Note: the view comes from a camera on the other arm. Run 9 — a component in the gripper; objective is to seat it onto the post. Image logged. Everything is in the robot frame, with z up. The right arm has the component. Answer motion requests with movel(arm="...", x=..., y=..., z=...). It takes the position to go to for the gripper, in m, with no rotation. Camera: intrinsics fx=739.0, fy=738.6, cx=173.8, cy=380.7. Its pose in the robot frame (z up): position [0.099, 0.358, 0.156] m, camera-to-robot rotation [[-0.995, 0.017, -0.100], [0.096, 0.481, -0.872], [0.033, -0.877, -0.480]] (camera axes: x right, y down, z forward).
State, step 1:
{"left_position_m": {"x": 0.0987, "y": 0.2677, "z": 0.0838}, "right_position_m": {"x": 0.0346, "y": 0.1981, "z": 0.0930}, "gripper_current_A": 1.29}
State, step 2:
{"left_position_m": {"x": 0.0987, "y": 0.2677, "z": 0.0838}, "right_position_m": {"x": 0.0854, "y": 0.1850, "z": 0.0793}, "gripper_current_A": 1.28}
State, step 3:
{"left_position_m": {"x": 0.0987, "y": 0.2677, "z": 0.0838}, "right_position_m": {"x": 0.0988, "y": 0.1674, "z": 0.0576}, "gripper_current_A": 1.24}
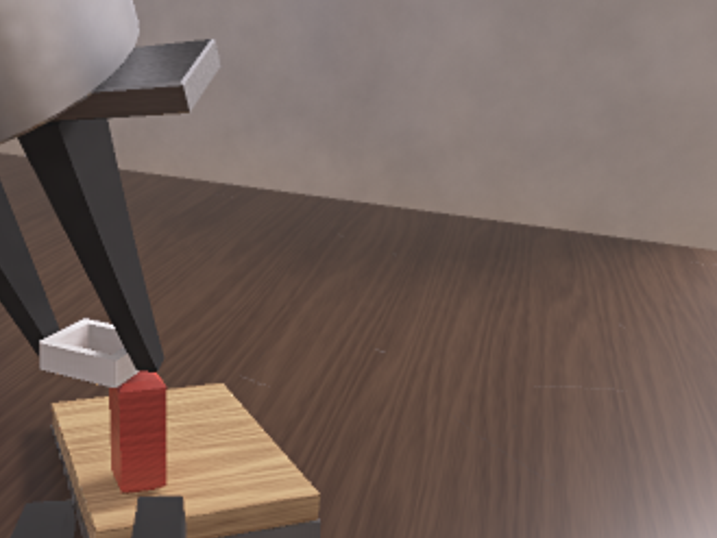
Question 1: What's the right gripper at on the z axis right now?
0.0576
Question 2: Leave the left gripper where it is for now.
movel(arm="left", x=0.0987, y=0.2677, z=0.0838)
